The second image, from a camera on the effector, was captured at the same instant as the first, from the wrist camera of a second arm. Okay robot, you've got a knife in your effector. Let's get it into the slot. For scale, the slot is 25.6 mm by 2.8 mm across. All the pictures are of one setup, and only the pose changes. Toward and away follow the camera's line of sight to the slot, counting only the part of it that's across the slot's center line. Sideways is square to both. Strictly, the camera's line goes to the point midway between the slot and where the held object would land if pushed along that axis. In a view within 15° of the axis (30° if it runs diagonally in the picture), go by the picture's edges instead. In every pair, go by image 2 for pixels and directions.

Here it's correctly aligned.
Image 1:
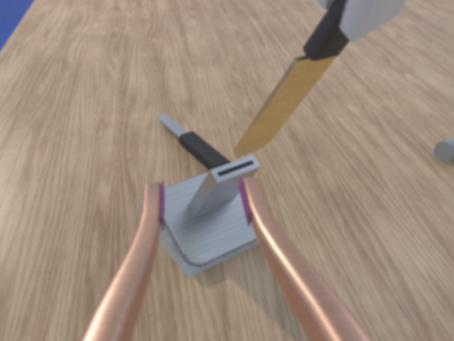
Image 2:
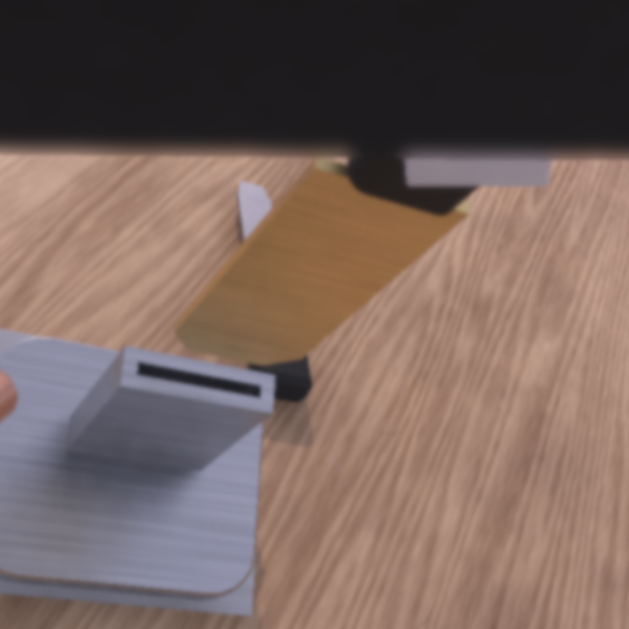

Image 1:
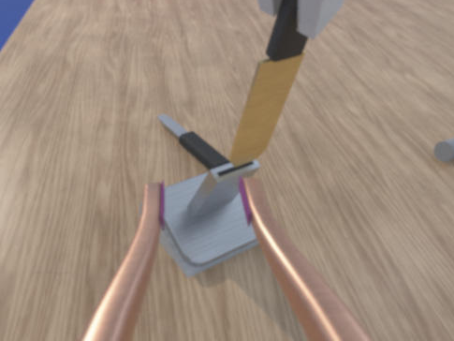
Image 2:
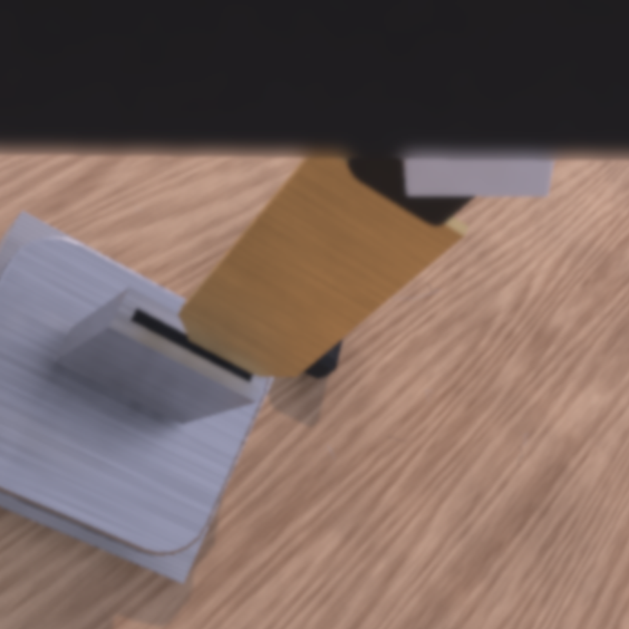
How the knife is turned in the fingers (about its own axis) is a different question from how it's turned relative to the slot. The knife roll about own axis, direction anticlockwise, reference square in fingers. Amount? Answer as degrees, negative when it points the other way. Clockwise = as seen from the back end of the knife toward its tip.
-18
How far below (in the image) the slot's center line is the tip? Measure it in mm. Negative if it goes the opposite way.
4
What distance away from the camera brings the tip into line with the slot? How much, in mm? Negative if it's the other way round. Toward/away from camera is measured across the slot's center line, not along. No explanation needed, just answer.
-4
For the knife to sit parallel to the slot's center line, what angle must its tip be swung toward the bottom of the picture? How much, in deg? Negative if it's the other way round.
-10
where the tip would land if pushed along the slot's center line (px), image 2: [222, 357]

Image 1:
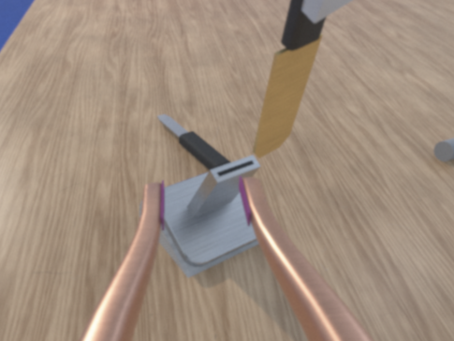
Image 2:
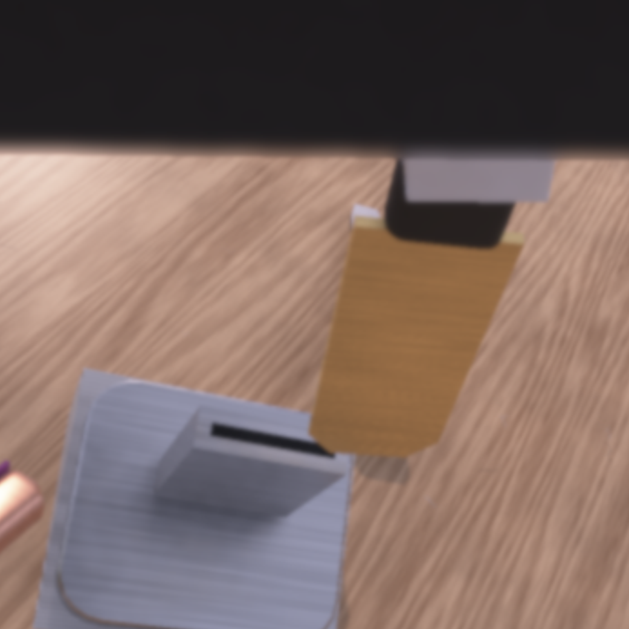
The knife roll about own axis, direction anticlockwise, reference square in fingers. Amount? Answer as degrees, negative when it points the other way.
0
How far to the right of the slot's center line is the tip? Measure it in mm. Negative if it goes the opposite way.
16
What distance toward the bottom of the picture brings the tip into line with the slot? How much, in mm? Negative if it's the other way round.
-4
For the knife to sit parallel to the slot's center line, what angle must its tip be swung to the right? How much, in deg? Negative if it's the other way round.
-11
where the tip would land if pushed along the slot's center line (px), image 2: [347, 467]

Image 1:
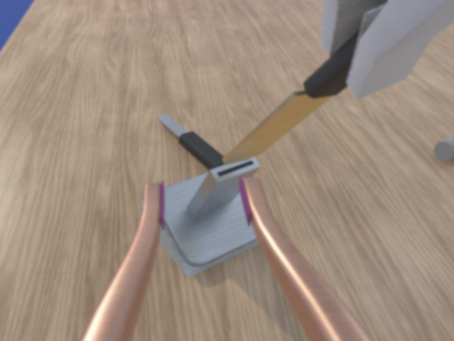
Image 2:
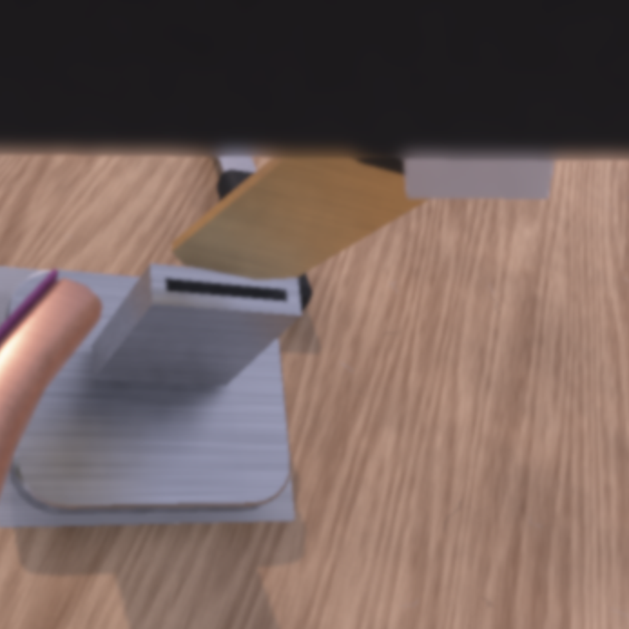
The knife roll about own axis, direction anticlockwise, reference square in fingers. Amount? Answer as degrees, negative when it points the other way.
3
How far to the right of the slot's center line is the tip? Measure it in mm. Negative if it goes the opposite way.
-3
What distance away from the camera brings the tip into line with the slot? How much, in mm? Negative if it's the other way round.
3
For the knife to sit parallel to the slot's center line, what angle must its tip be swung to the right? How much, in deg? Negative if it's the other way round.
6
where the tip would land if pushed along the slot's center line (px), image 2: [207, 287]

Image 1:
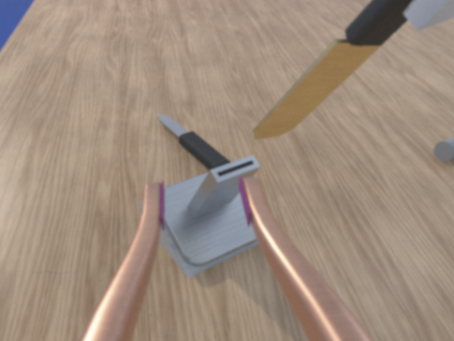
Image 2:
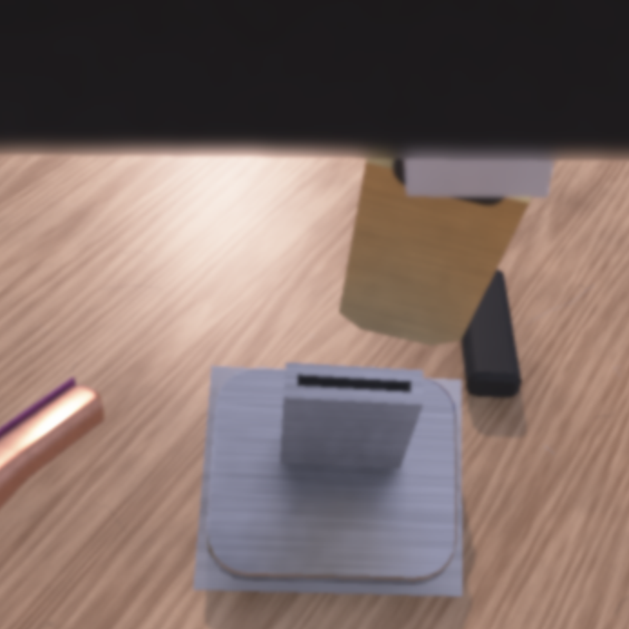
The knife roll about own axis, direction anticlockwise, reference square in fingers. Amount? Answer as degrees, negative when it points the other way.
-10
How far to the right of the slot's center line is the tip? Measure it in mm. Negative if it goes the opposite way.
6
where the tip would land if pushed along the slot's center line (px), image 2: [383, 386]

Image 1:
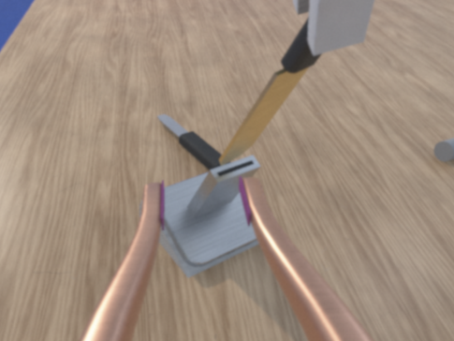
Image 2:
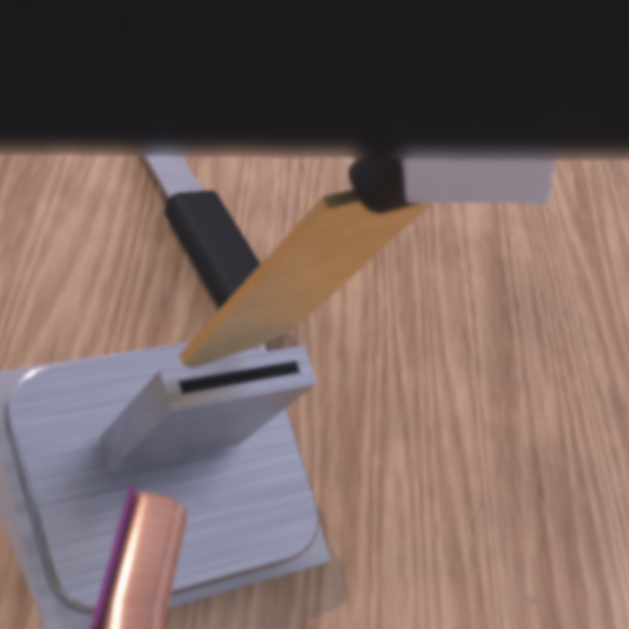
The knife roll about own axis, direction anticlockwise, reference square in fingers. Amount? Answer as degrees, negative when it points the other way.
30
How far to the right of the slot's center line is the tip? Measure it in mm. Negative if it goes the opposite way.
-6
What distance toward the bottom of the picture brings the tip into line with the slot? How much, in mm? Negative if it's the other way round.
1
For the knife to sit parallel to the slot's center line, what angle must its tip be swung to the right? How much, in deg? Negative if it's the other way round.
0
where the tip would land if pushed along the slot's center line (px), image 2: [214, 366]
